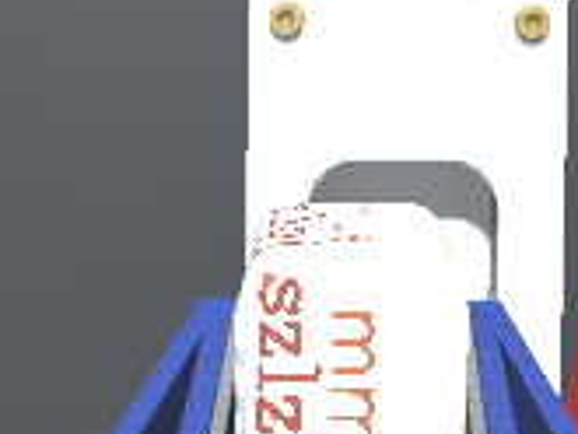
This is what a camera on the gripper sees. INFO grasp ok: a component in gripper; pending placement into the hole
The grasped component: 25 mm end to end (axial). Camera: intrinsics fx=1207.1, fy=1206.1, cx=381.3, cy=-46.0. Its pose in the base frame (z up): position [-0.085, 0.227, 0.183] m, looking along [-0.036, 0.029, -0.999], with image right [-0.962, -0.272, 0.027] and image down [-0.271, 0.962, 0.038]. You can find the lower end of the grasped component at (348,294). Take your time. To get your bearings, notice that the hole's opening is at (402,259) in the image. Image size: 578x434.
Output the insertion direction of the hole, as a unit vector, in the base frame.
[0.00, 0.00, -1.00]
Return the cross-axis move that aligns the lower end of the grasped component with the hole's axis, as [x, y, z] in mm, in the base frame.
[-8.8, 3.8, 0.0]
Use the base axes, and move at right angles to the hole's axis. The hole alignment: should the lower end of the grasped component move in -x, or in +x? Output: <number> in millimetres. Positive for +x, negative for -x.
-8.8
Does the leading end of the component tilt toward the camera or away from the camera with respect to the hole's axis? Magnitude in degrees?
0°
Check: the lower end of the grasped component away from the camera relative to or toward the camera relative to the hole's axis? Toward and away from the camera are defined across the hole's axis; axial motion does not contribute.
toward
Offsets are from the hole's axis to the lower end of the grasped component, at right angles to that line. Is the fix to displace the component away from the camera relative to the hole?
Yes
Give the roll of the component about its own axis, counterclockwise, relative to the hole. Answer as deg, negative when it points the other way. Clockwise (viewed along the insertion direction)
0
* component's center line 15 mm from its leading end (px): (350,343)
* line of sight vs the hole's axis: 17°
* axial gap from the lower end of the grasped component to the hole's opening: 33.9 mm
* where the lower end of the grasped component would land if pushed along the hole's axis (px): (349,217)
